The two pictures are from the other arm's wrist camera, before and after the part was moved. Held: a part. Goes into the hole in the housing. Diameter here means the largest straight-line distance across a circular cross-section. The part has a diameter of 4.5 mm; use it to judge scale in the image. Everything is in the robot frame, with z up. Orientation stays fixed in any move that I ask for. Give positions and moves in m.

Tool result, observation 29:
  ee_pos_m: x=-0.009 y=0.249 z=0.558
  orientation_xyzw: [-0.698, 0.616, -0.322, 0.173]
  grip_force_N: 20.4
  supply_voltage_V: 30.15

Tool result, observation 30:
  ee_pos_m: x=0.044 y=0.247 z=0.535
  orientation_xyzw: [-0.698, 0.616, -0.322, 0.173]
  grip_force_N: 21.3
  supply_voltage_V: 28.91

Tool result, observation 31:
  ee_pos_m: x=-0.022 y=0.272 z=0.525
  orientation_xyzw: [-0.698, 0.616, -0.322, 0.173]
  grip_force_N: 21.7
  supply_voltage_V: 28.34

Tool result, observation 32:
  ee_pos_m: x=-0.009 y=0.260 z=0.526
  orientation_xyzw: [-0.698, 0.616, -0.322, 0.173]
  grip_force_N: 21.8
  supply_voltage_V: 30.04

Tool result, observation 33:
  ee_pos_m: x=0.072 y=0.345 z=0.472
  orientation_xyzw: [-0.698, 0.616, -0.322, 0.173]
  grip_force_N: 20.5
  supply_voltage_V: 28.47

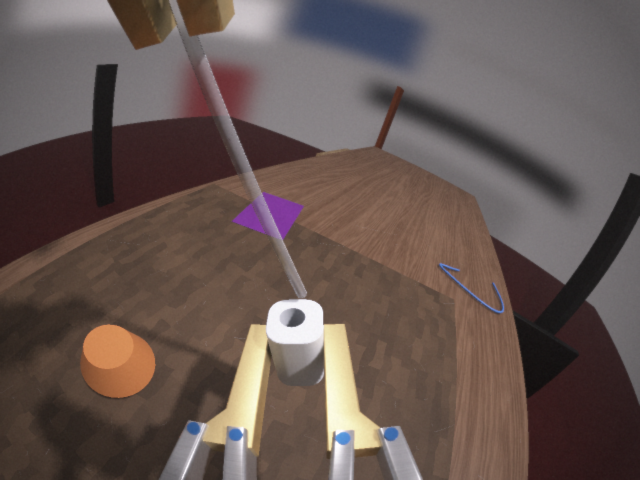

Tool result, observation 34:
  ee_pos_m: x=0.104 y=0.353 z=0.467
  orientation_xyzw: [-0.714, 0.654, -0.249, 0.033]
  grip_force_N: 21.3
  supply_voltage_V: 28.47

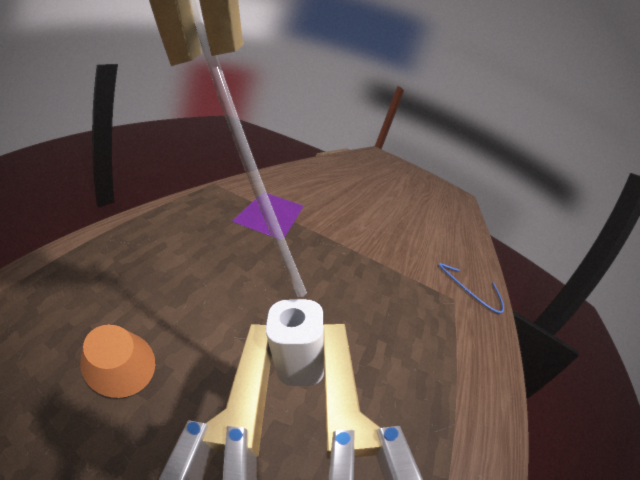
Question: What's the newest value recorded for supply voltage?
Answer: 28.47 V
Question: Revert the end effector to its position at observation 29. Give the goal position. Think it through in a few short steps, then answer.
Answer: Now at x=0.104 y=0.353 z=0.467
Move by x=-0.113 y=-0.104 z=0.091
x: 0.104 - 0.113 = -0.009
y: 0.353 - 0.104 = 0.249
z: 0.467 + 0.091 = 0.558
Final answer: x=-0.009 y=0.249 z=0.558
